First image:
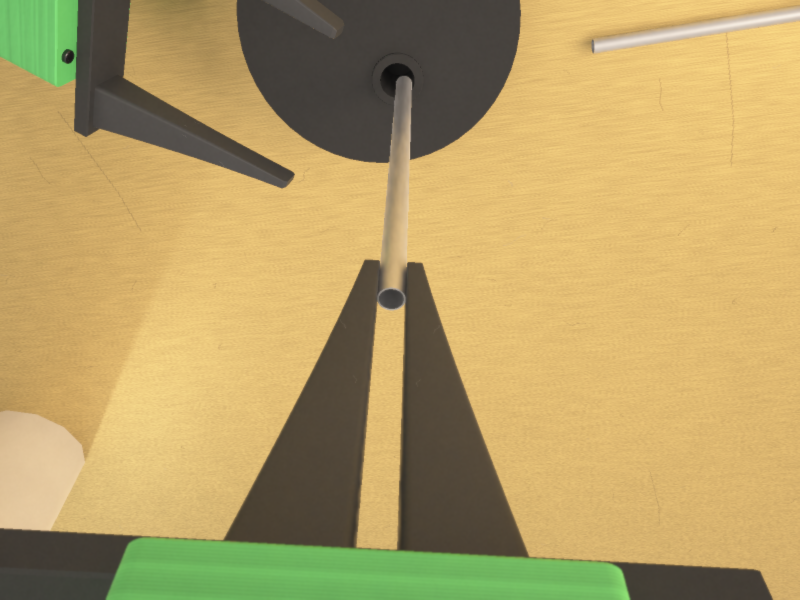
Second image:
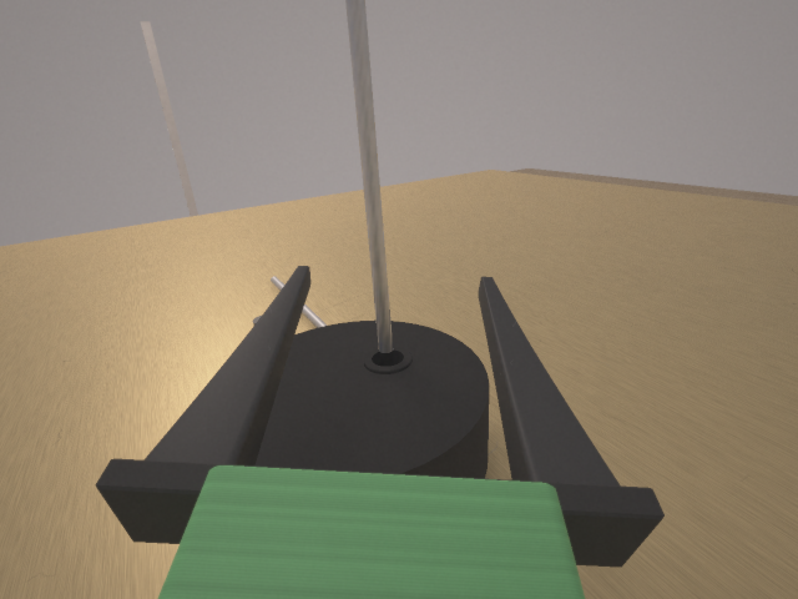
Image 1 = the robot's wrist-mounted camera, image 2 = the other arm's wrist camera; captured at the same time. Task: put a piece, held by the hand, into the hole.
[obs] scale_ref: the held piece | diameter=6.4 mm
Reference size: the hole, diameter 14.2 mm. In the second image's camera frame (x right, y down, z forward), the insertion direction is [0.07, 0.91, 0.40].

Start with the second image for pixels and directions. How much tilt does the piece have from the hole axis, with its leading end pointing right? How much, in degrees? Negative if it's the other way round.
0
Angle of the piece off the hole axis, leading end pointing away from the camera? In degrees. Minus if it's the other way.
0
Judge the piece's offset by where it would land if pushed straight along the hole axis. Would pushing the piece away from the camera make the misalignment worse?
Yes
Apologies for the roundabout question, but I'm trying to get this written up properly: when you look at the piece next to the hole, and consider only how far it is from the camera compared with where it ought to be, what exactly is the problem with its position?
It's too far from the camera
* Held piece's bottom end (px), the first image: (404, 83)
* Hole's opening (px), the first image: (397, 80)
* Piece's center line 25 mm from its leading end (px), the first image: (402, 105)
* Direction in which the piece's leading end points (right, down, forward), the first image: [0.03, -0.61, 0.80]
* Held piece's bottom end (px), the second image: (386, 349)
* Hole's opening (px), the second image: (387, 357)
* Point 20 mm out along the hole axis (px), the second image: (384, 317)
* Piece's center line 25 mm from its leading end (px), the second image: (381, 298)
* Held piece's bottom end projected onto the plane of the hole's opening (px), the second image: (386, 354)
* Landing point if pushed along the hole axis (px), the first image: (404, 81)
